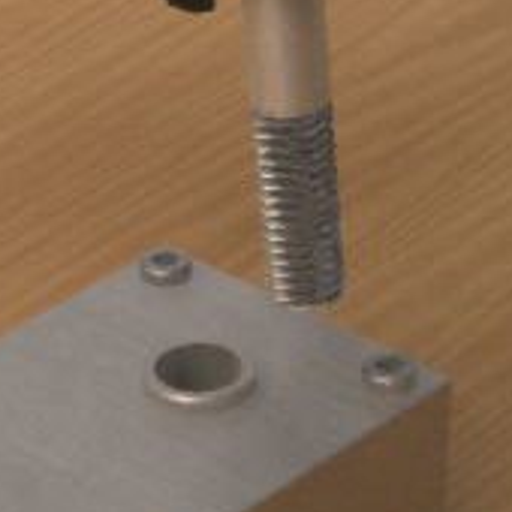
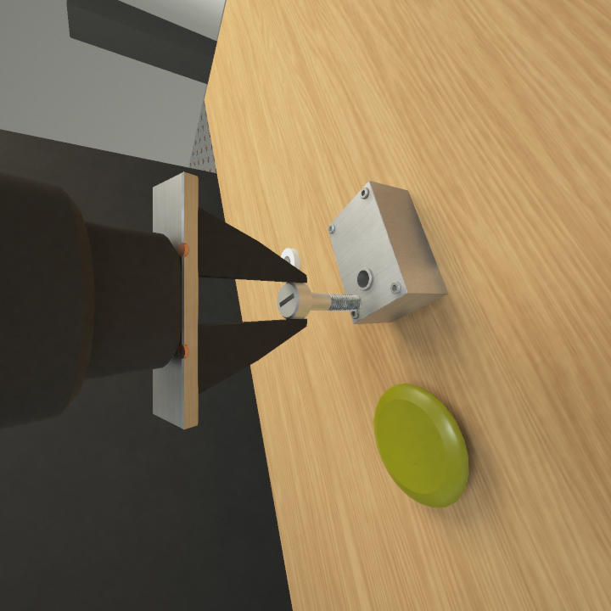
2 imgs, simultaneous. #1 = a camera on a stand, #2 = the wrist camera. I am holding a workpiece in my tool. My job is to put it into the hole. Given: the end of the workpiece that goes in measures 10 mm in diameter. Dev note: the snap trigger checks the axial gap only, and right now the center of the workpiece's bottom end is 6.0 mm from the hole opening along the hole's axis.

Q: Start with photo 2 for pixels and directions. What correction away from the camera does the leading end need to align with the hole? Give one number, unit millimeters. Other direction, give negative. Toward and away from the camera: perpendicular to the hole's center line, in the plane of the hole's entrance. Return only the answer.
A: 1.1
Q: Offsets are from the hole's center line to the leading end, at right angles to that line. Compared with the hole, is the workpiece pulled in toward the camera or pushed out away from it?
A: Pulled in
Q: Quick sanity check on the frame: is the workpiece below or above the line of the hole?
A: Below
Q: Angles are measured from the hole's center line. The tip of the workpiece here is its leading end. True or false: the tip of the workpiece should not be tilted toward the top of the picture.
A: False
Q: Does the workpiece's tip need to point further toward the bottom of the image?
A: No
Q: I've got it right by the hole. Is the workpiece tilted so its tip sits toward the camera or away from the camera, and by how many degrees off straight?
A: Tip away from the camera, 8°
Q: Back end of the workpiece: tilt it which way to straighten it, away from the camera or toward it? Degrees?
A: Away from the camera, 8°
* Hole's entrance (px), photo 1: (198, 367)
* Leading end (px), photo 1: (307, 296)
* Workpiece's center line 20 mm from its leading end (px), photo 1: (294, 143)
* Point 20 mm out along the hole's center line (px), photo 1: (196, 225)
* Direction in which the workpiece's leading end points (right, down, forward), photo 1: [0.13, 0.82, 0.56]
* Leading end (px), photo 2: (356, 303)
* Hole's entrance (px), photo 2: (362, 279)
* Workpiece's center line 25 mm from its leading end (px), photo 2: (325, 302)
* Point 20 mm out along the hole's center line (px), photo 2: (336, 277)
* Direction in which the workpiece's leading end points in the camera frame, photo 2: [0.77, 0.03, 0.63]
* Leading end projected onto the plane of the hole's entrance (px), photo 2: (363, 303)
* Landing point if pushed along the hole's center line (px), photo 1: (306, 337)
